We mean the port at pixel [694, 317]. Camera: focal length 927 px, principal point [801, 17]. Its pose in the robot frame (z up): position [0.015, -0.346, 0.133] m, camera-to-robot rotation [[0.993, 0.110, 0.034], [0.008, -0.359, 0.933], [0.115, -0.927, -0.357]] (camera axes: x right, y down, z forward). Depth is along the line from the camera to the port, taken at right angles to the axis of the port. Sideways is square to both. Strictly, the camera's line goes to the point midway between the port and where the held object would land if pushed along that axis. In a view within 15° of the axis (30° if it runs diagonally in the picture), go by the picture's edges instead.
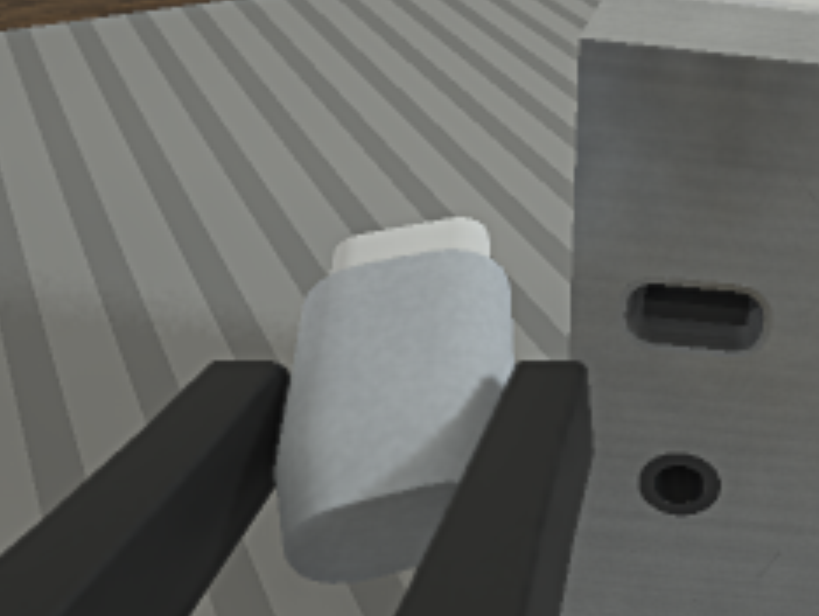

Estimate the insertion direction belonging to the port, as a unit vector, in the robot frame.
[0.00, 1.00, 0.00]
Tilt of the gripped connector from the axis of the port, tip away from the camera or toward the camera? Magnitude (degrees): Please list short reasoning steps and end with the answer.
If it were straight, the gripped connector would be seen about 41° from end-on
It's seen about 47° from end-on
Its back end leans 47 - 41 = 6° away from the camera, so its tip points toward the camera
Final answer: Toward, 6°
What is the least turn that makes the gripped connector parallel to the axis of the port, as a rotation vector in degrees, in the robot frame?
[-12, 0, -19]
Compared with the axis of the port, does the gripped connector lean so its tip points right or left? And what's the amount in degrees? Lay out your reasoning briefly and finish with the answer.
Tip at [414, 249]
20 mm back along its center line: [403, 429]
If it were straight, that would be at [315, 397]
The difference has a component of 90.5 px right
At about 12.57 px/mm, that's 90.5 / 12.57 = 7.2 mm
Its back end leans asin(7.2 / 20) = 21° that way, so its tip points left
Final answer: Left, 21°
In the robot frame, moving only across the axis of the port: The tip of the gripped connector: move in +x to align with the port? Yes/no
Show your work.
Move right ≈ 29.5 mm, along [0.96, 0.00, -0.28]
Move away from the camera ≈ -0.5 mm, along [-0.28, 0.00, -0.96]
x: 29.5 × 0.96 + -0.5 × -0.28 = 28.5 mm
Final answer: Yes
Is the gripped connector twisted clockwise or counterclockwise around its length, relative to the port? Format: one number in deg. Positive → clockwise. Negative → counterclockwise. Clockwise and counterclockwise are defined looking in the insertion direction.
-7
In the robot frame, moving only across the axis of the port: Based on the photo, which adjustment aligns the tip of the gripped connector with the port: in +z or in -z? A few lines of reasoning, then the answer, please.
Move right ≈ 29.5 mm, along [0.96, 0.00, -0.28]
Move away from the camera ≈ -0.5 mm, along [-0.28, 0.00, -0.96]
z: 29.5 × -0.28 + -0.5 × -0.96 = -7.8 mm
Final answer: -z
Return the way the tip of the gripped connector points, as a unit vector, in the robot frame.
[-0.32, 0.93, 0.20]
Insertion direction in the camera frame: [0.01, -0.36, 0.93]
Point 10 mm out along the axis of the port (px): [682, 385]
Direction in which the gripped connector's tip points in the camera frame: [-0.28, -0.55, 0.78]
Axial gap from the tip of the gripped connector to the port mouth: 3.6 mm
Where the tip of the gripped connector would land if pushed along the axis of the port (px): [427, 229]
